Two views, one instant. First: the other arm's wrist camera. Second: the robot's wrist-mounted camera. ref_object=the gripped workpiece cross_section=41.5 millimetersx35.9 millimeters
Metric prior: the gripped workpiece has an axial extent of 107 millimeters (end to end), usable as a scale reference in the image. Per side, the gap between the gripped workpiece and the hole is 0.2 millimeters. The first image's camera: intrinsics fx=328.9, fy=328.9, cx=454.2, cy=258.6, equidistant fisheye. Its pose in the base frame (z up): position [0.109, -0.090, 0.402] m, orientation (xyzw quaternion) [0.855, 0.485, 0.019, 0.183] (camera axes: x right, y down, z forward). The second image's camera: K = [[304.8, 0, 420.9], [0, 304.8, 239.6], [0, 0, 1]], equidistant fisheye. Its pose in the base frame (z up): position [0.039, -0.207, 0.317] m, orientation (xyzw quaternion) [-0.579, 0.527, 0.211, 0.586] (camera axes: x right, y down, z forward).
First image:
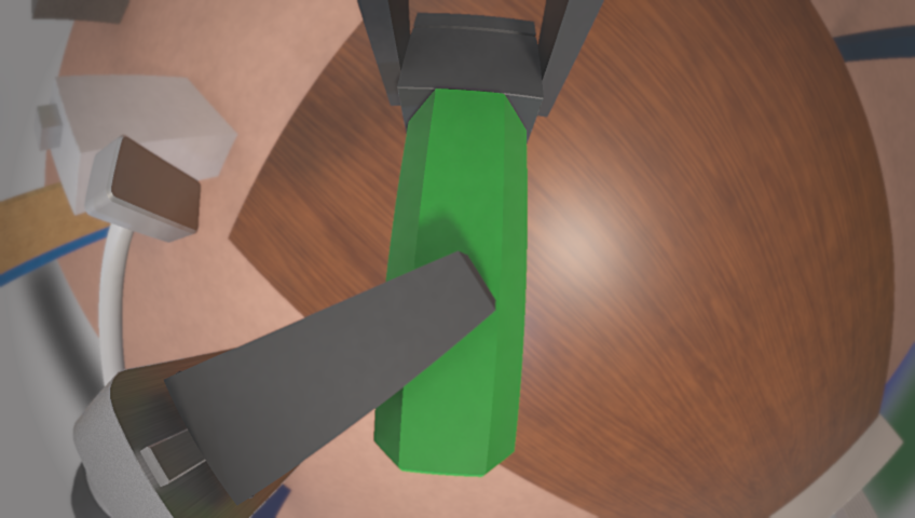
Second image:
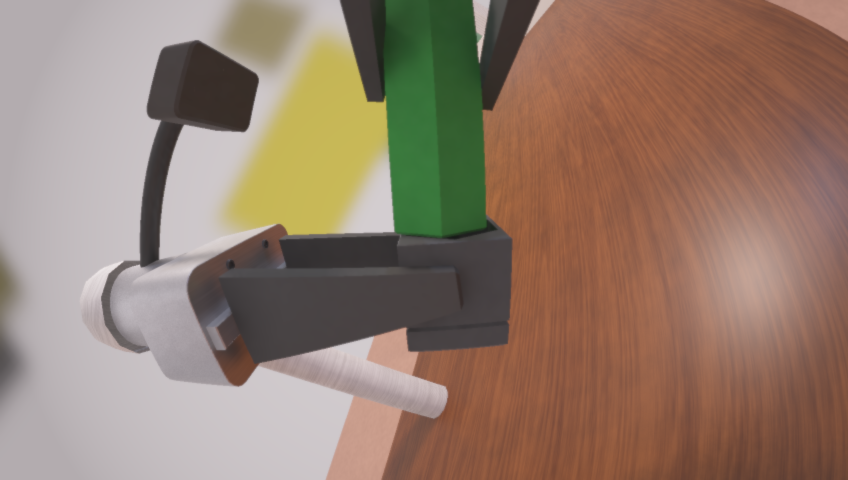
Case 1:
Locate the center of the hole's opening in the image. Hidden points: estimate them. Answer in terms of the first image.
(467, 128)

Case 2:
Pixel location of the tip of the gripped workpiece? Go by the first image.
(467, 121)

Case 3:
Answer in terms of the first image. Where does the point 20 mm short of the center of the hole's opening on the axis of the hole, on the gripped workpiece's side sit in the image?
(464, 175)

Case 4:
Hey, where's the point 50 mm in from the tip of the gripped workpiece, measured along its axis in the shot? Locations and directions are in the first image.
(457, 261)

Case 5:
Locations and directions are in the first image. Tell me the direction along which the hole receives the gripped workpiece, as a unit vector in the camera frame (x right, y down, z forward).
[0.08, -0.97, 0.24]

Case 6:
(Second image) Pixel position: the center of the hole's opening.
(450, 226)

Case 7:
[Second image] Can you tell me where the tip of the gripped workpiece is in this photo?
(439, 226)

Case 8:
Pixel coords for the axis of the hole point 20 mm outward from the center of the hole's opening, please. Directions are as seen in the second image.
(447, 179)

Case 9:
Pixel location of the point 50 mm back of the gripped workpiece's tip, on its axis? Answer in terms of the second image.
(433, 106)

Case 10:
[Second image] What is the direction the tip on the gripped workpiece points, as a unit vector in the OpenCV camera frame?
[0.05, 0.96, 0.26]

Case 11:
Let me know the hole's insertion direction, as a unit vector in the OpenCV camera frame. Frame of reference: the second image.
[0.07, 0.96, 0.26]

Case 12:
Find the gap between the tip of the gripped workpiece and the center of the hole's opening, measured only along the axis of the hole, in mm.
0.5 mm

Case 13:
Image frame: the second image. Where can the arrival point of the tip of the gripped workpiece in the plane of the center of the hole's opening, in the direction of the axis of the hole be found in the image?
(439, 227)

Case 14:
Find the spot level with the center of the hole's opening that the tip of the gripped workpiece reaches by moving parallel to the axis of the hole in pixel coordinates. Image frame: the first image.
(467, 120)

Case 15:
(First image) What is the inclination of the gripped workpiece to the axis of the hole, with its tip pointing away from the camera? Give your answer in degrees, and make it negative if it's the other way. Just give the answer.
-1

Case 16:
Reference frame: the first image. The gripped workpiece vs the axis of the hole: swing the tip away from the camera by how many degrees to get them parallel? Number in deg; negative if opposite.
1

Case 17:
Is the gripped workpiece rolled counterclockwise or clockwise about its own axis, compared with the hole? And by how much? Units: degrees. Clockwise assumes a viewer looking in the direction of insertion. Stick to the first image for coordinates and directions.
0 degrees

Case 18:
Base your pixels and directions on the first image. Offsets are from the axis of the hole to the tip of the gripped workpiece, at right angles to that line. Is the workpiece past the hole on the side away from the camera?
No

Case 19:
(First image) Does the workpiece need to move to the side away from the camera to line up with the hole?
Yes
